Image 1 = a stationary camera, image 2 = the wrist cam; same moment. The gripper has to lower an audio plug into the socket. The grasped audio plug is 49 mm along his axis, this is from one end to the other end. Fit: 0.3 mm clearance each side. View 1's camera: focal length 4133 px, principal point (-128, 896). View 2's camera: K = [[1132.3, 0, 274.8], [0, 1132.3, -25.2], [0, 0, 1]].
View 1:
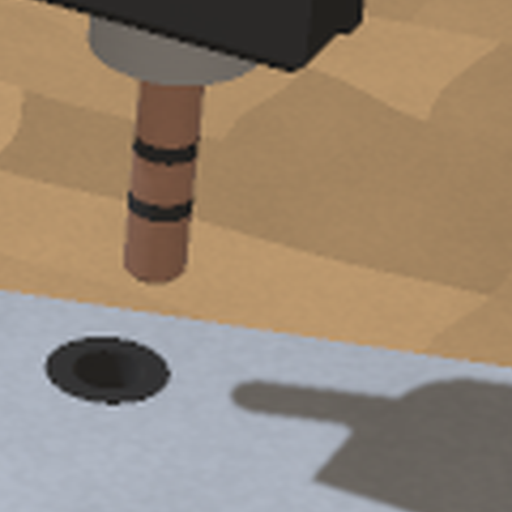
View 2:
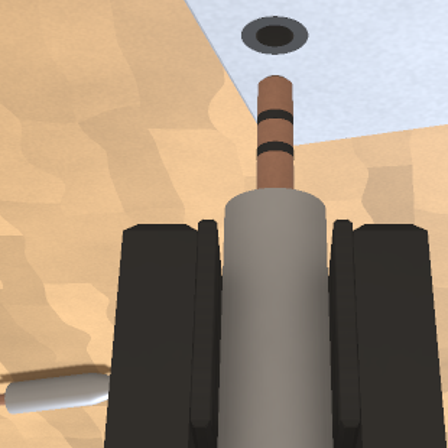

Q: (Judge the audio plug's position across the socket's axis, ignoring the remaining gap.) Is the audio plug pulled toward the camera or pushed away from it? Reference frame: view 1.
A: pulled

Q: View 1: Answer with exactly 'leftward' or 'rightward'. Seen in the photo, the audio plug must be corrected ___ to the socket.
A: leftward

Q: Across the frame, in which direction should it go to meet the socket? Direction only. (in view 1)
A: left

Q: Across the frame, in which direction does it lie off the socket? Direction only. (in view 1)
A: right
